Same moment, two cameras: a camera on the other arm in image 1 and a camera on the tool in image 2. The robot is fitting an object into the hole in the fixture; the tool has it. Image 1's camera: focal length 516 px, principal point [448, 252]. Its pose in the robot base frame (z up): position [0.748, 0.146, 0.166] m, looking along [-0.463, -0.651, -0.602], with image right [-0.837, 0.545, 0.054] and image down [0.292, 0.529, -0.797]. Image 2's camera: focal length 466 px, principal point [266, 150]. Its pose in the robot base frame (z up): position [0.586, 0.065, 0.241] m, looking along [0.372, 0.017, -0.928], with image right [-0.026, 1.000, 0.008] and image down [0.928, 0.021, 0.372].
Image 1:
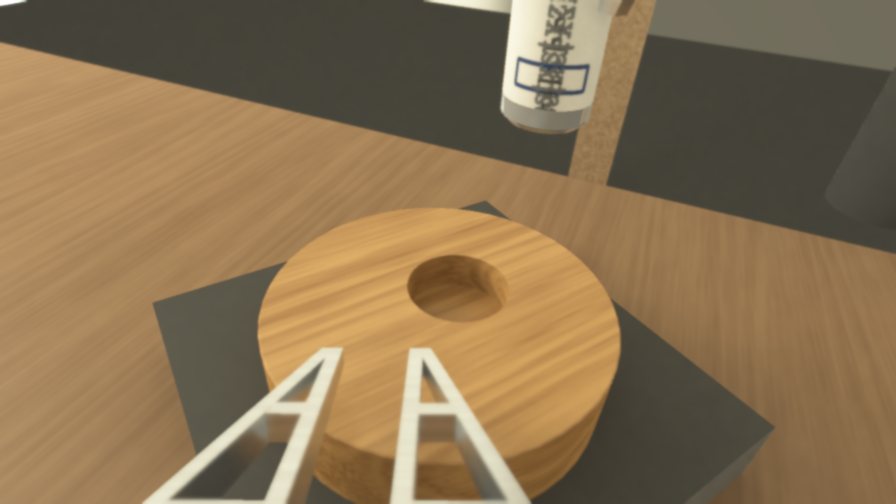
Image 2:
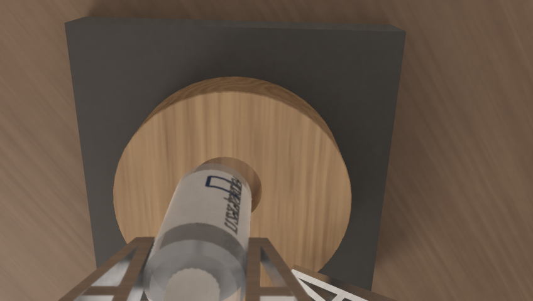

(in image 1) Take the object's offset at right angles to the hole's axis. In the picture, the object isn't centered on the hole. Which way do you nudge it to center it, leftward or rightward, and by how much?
Leftward, 17.7 mm

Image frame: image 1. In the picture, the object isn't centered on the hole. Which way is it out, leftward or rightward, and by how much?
Rightward, 17.7 mm

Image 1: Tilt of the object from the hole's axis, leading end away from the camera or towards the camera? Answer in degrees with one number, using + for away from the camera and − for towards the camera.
-0.1

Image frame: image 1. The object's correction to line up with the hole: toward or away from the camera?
Toward

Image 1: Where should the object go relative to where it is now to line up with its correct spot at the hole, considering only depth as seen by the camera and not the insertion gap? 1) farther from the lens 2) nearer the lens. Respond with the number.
2
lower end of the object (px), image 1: [543, 118]
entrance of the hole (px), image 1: [458, 286]
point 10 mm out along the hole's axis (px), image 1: [460, 260]
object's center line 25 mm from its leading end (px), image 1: [560, 18]
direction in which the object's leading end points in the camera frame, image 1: [-0.05, 0.80, 0.60]
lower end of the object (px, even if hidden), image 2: [214, 194]
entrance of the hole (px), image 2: [225, 190]
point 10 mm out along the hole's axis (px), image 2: [223, 201]
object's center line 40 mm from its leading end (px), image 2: [196, 276]
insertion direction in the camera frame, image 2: [-0.01, -0.37, 0.93]
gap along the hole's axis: 49.2 mm
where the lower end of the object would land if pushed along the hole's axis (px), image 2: [225, 139]
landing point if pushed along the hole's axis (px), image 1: [518, 263]
